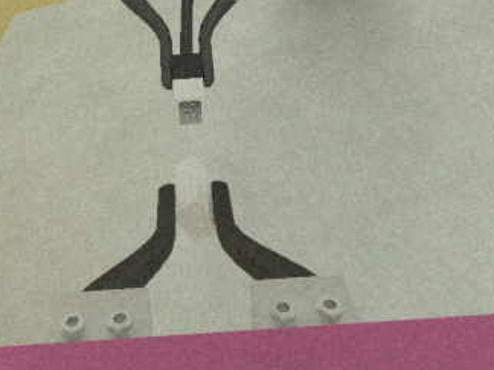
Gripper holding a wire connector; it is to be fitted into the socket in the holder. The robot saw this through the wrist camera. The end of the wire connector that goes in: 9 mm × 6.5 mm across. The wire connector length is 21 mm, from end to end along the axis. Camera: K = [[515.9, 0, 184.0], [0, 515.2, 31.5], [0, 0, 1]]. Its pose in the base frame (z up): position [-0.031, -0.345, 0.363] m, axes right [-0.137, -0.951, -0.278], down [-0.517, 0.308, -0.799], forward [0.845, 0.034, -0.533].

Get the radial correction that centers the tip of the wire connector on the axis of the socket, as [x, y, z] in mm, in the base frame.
[0.0, -1.3, 5.3]
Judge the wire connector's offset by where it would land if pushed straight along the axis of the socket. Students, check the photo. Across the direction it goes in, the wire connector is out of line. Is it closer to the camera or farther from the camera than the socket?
Farther
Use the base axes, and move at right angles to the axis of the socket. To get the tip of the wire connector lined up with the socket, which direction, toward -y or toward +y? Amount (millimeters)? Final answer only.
-y, 1.3 mm
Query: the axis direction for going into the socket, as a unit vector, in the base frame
[0.99, -0.10, -0.03]
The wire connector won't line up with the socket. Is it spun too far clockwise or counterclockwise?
It's spun 31° too far counterclockwise.
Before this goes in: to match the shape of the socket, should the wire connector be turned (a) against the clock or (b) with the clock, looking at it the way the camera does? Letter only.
b
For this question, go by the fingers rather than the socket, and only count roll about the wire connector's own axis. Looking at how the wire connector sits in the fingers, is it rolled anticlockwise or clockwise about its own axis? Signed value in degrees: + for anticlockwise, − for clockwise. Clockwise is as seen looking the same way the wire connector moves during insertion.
31
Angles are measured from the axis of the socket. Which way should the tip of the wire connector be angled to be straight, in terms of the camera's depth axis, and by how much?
Toward the camera, 12°
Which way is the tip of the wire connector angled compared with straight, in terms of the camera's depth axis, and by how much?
Away from the camera, 12°
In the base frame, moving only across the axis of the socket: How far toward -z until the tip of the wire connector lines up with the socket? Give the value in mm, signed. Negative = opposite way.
-5.3
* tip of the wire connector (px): (193, 170)
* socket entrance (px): (190, 112)
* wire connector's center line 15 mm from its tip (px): (195, 205)
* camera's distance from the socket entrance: 16.1 cm
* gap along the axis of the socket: 18.6 mm
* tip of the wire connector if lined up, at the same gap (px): (193, 156)
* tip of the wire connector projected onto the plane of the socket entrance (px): (190, 126)
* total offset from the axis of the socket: 5.4 mm
